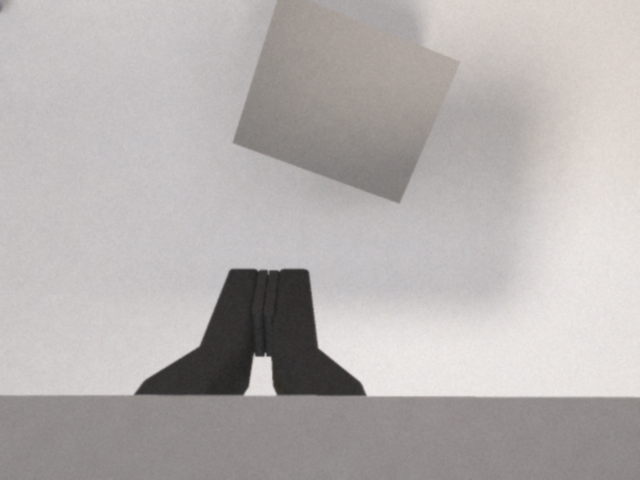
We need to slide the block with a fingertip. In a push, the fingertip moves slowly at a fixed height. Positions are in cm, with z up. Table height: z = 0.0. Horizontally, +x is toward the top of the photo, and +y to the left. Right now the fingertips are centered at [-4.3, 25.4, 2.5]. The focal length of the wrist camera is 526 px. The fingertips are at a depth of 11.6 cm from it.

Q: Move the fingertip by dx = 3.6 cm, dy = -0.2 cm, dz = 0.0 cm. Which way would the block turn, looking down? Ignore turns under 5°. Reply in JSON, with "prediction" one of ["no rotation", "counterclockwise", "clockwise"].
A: {"prediction": "clockwise"}

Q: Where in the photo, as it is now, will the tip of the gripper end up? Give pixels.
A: [273, 124]

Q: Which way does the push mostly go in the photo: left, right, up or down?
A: up

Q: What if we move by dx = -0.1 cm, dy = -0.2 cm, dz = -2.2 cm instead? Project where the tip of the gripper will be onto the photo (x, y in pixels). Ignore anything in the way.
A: [286, 259]

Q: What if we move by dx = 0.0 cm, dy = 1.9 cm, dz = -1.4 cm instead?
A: [196, 266]

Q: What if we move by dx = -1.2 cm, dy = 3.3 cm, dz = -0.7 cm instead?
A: [134, 324]

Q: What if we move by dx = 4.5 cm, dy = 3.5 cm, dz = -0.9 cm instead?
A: [100, 74]
